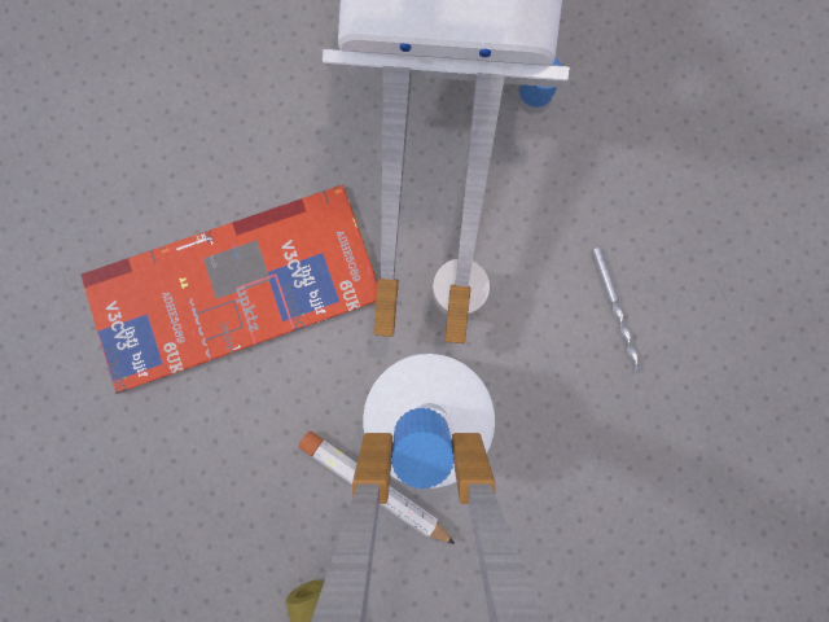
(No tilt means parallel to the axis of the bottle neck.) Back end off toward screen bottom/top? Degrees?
Toward screen bottom, 17.2°
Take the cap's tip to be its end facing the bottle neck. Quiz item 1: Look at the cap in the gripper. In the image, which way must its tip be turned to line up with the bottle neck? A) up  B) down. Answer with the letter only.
B
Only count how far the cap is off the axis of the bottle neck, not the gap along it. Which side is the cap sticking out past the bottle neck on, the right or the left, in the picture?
left
